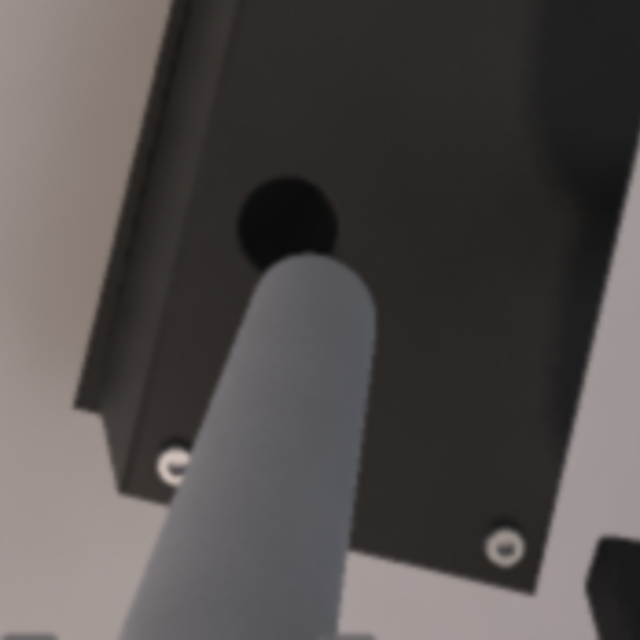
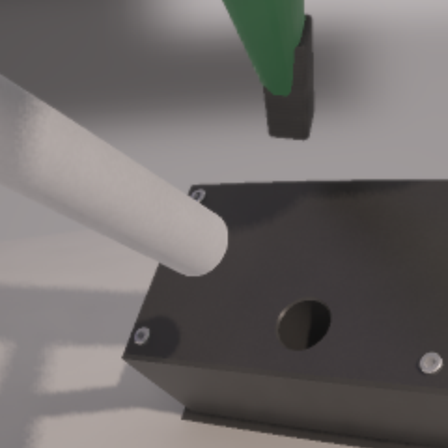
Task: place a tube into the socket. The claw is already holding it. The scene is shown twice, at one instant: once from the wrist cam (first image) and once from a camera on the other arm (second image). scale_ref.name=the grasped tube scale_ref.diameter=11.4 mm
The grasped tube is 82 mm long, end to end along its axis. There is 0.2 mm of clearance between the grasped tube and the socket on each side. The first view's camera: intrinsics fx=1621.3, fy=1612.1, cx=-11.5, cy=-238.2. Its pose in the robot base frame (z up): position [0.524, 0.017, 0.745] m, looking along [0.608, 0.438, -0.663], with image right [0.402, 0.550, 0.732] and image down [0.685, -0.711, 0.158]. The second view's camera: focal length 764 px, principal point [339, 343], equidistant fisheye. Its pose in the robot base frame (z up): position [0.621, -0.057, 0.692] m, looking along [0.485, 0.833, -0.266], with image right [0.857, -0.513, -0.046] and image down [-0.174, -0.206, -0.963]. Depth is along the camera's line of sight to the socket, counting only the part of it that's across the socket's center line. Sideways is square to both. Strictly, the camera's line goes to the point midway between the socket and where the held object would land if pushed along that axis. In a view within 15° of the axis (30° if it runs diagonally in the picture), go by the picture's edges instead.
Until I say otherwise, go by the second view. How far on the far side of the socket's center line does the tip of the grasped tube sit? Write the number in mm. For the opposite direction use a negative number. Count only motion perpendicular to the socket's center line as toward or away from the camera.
-3.1
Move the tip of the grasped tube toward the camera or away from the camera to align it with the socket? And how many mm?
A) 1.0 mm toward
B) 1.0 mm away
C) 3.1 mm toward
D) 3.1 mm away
D
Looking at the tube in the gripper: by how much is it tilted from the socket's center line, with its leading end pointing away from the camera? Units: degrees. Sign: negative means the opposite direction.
12
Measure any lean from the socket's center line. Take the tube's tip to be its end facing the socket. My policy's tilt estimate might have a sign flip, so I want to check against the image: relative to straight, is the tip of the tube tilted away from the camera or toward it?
The tip is tilted away from the camera.
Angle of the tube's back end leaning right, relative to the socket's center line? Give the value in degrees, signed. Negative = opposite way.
-10
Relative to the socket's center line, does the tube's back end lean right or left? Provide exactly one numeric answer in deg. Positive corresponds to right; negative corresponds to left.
-10
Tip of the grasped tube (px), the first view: [313, 316]
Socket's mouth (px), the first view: [289, 228]
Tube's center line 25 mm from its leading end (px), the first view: [289, 408]
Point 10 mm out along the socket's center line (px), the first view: [306, 251]
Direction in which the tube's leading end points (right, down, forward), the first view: [0.27, 0.04, 0.96]
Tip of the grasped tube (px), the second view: [198, 243]
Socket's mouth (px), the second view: [303, 323]
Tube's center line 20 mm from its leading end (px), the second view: [127, 203]
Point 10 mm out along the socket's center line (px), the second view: [283, 300]
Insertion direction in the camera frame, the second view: [0.36, 0.44, 0.82]
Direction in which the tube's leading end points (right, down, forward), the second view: [0.36, 0.18, 0.92]
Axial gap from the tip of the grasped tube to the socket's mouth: 39.3 mm
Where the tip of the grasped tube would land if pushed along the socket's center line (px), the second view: [293, 347]
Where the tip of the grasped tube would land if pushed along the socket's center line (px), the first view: [243, 213]
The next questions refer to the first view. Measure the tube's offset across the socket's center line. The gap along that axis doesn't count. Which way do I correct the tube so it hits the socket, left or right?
right
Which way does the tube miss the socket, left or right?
left
